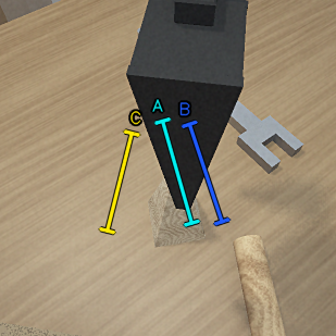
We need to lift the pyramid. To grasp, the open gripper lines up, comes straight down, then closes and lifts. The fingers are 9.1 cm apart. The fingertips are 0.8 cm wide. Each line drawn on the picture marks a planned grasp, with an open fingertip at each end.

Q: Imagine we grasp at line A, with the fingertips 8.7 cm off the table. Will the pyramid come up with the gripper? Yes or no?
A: Yes
